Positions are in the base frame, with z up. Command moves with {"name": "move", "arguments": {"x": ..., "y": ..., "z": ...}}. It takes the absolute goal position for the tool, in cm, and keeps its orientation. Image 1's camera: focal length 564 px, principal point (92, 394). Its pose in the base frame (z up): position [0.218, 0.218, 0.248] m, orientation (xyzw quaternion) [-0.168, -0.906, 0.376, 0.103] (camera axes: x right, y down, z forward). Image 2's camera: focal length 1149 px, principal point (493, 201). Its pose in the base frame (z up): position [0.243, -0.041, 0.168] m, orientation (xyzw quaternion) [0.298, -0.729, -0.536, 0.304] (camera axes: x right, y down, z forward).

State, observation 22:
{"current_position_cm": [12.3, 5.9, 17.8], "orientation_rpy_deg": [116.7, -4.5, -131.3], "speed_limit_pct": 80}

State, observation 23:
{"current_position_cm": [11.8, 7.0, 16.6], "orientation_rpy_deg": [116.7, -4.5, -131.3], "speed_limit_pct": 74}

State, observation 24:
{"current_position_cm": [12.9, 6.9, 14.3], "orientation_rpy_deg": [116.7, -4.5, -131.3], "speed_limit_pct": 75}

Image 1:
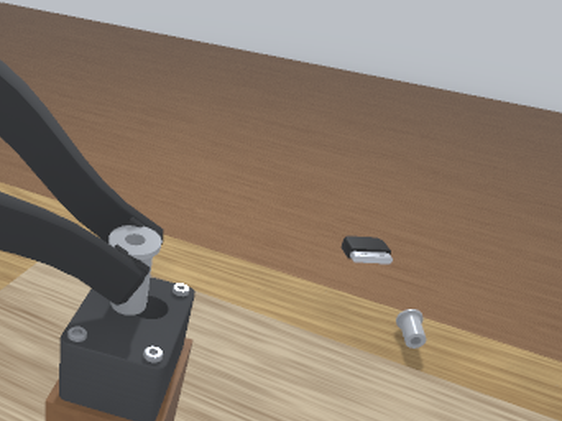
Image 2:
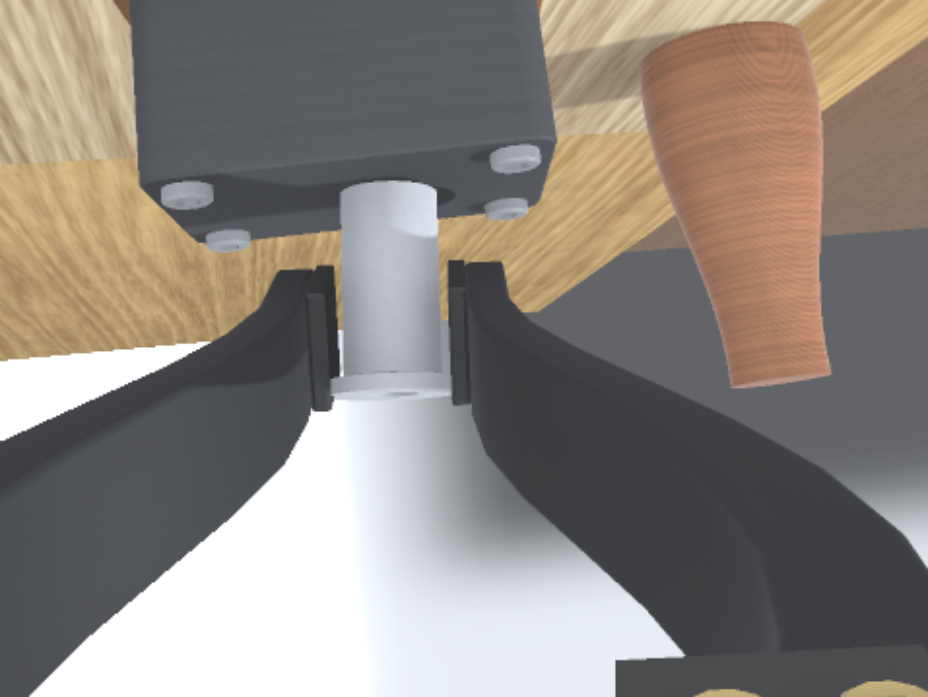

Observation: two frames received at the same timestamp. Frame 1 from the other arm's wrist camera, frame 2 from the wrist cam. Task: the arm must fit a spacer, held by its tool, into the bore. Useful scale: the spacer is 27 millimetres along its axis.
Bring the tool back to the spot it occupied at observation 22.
{"name": "move", "arguments": {"x": 12.3, "y": 5.9, "z": 17.8}}

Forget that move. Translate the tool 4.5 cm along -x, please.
{"name": "move", "arguments": {"x": 8.4, "y": 6.9, "z": 14.3}}
